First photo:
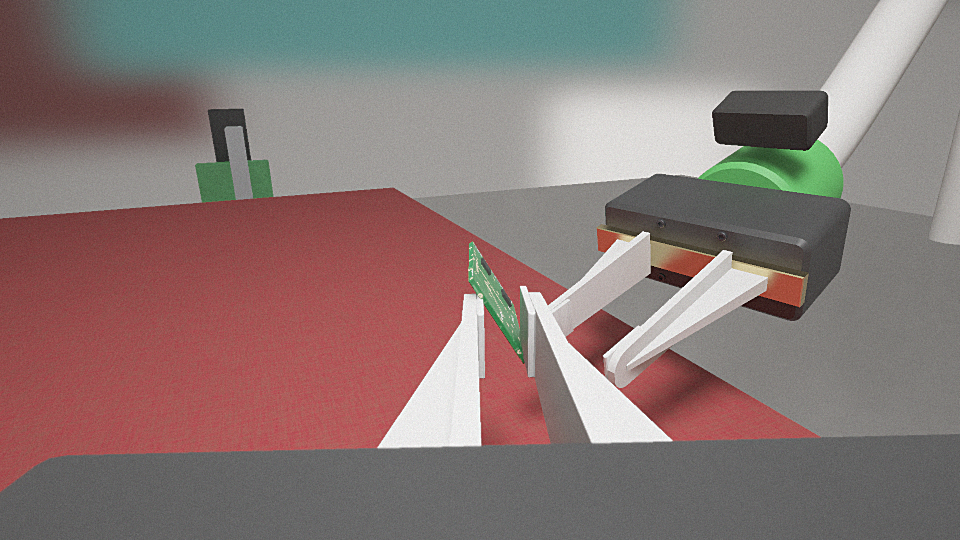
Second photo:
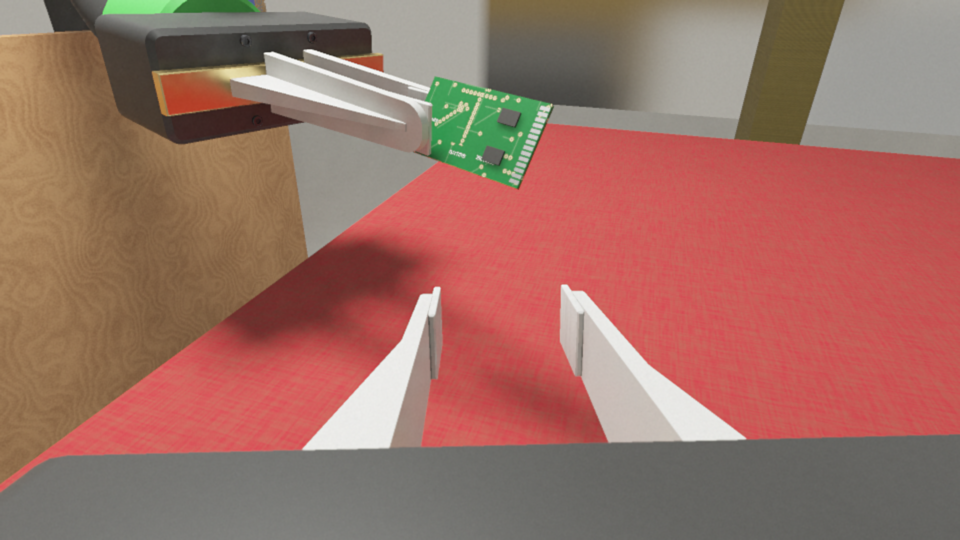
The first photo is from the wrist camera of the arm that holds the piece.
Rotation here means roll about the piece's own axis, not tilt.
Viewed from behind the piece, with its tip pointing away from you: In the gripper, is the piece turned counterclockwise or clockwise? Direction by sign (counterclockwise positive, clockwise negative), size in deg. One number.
31

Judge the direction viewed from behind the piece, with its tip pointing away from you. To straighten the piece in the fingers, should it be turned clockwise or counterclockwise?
clockwise

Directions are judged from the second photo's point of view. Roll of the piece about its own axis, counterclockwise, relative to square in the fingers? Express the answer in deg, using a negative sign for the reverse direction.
-31
